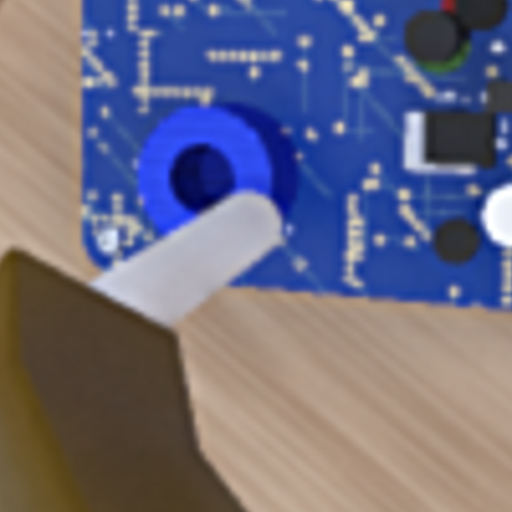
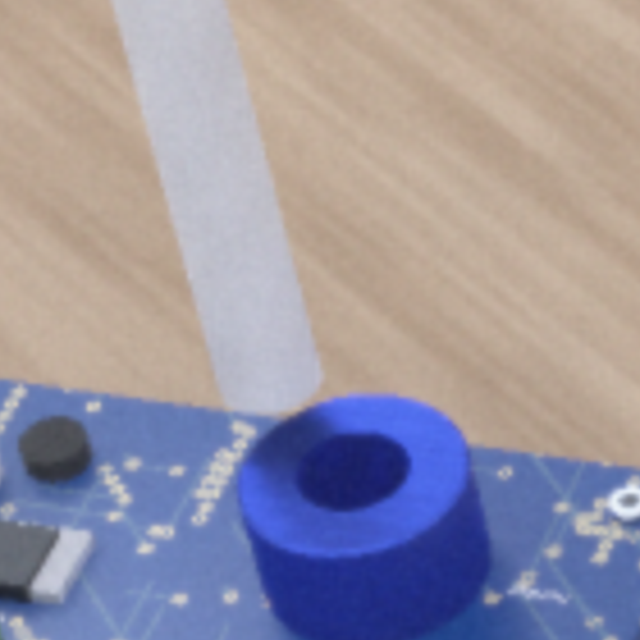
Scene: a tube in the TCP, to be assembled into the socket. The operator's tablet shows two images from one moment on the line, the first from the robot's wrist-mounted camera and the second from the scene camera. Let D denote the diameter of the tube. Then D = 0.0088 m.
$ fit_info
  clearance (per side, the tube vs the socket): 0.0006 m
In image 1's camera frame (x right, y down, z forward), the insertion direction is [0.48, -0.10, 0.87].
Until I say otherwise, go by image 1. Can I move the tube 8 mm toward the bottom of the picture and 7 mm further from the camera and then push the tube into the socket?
No. That move goes the wrong way. Swing the tube's tail end 6 deg toward the top of the picture, pivoting on its tip. Shift the tube 8 mm toward the top of the picture and 7 mm further from the camera. Then guide it straight in.
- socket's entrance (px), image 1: (201, 179)
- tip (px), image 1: (249, 224)
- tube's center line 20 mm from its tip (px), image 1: (198, 259)
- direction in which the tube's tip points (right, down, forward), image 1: [0.43, -0.20, 0.88]
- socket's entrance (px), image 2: (352, 471)
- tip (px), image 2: (271, 384)
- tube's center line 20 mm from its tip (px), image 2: (220, 195)
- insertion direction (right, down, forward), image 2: [0.02, 0.69, 0.72]
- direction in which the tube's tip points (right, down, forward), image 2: [0.06, 0.76, 0.64]
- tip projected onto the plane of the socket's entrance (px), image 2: (280, 417)
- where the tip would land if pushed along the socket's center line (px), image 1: (260, 221)
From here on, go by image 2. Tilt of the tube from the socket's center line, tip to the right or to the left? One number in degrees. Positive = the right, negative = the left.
0
